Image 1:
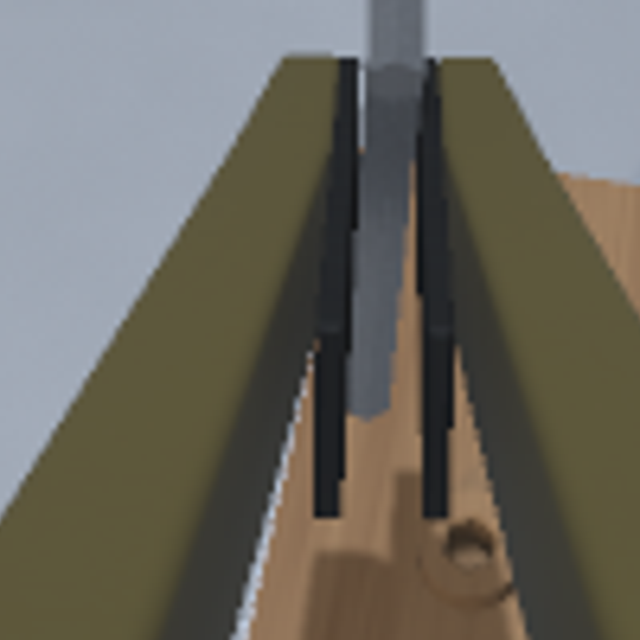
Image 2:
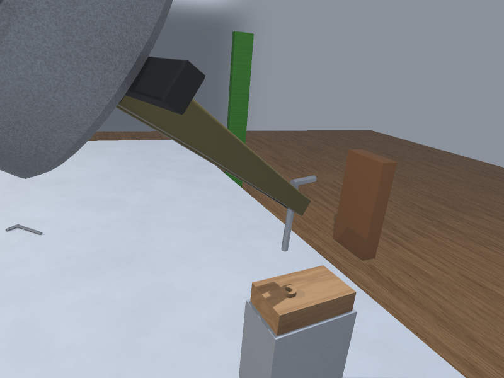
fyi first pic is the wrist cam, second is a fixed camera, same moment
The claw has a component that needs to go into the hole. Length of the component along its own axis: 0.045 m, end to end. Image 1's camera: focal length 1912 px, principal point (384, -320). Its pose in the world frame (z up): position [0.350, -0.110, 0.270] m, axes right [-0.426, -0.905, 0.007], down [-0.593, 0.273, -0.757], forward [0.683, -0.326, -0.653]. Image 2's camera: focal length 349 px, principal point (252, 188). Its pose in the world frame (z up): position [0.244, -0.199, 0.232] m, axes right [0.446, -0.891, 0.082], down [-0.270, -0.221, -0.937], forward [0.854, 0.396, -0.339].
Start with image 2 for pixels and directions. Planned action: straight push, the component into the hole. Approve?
Not yet. Roll the component 10° clockwise, as seen from its top. Move the component 5.8 mm to the right and 6.9 mm toward the viewer. Then guide it straight in.
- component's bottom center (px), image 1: (366, 398)
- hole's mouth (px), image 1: (471, 541)
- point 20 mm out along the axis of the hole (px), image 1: (480, 423)
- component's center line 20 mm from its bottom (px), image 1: (378, 258)
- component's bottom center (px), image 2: (284, 250)
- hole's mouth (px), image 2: (289, 289)
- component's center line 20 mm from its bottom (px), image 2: (289, 220)
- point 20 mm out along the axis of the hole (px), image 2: (293, 259)
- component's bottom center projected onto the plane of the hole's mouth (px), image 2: (280, 280)
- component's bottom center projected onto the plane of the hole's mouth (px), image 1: (366, 527)
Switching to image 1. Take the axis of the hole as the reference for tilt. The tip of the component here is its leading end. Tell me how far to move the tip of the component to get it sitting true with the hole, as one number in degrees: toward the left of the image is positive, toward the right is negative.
-2°
